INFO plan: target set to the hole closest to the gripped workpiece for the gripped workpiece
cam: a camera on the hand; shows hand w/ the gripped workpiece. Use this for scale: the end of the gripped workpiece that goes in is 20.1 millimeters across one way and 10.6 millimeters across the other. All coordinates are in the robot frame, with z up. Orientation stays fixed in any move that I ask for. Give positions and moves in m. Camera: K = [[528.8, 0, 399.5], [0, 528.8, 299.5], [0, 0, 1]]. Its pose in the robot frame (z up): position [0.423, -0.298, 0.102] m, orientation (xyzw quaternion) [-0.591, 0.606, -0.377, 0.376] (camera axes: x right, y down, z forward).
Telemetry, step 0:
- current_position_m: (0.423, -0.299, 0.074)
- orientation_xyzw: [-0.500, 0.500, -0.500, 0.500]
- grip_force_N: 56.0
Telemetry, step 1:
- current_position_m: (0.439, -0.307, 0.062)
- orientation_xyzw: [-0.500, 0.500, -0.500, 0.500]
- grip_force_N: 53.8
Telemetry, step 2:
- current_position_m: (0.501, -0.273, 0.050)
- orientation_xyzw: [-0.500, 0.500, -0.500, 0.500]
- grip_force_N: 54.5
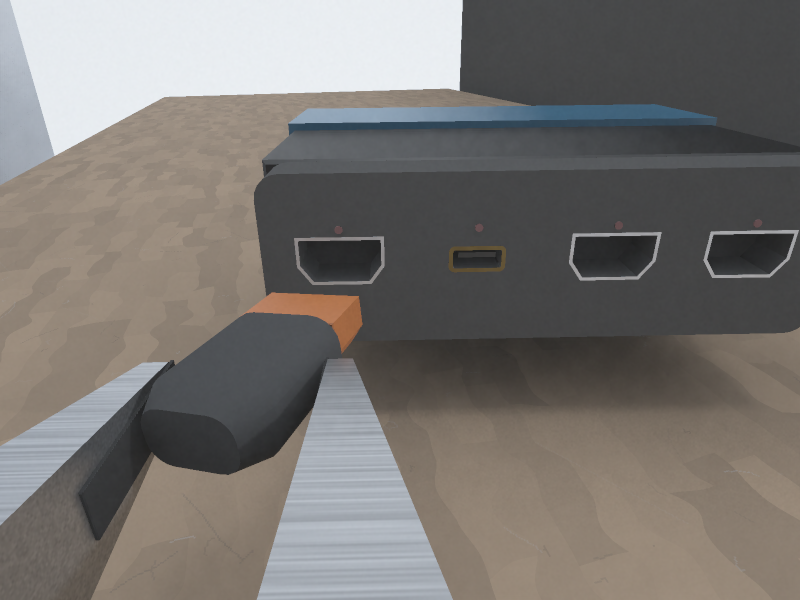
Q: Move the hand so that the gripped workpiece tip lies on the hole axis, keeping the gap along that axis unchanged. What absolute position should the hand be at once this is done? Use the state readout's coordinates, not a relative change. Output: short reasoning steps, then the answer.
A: Now at (0.501, -0.273, 0.050)
Move by (0.000, -0.003, 0.002)
x: 0.501 + 0.000 = 0.501
y: -0.273 - 0.003 = -0.276
z: 0.050 + 0.002 = 0.052
=> (0.501, -0.276, 0.052)
